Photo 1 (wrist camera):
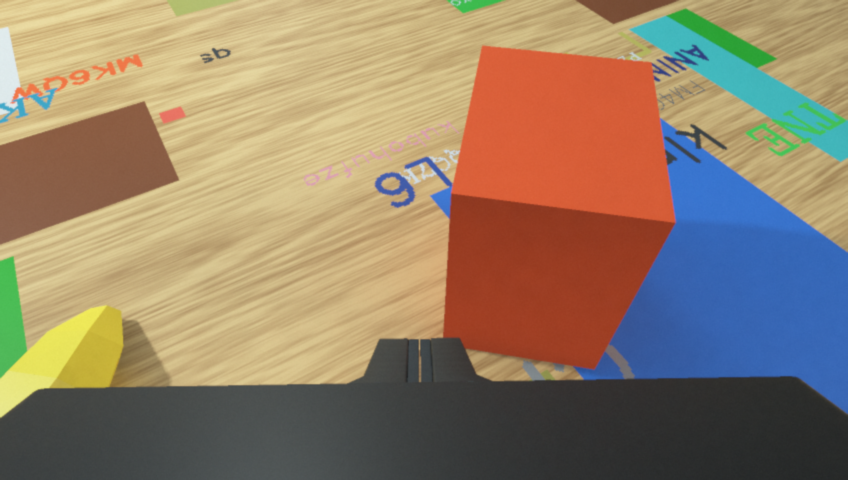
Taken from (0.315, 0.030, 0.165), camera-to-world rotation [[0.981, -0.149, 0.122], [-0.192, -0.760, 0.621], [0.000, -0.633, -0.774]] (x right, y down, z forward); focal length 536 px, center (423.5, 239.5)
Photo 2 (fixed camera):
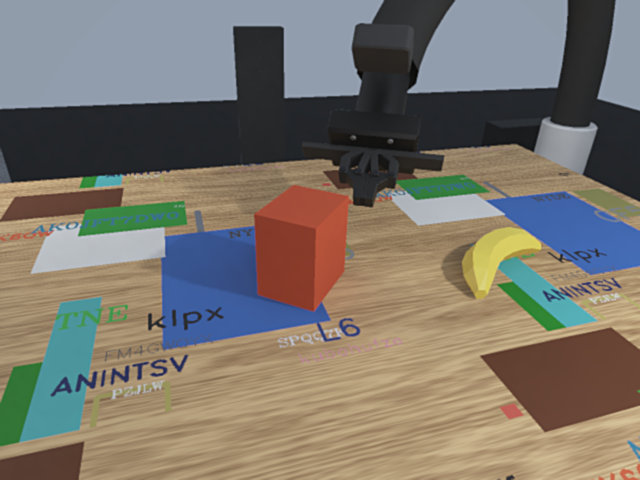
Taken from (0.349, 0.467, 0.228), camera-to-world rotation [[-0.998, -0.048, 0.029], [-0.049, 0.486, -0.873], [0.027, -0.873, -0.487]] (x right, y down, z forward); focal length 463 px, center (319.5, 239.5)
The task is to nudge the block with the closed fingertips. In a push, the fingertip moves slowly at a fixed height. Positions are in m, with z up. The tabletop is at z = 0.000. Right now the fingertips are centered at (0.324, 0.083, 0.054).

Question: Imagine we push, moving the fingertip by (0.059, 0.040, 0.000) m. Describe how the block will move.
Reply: It slides, and turns counterclockwise by about 20° (seen from above).

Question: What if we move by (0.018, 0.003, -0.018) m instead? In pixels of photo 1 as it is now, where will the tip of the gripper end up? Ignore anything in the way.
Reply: (487, 376)

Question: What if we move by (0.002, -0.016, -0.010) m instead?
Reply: (443, 451)

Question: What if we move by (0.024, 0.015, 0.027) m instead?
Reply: (517, 225)

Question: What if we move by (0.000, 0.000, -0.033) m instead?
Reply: (420, 423)
